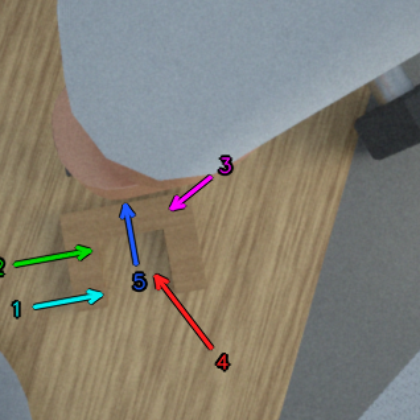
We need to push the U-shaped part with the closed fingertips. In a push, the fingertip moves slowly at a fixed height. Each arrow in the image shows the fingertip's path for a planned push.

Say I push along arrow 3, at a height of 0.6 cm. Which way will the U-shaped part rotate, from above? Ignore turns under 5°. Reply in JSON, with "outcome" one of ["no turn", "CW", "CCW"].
{"outcome": "no turn"}
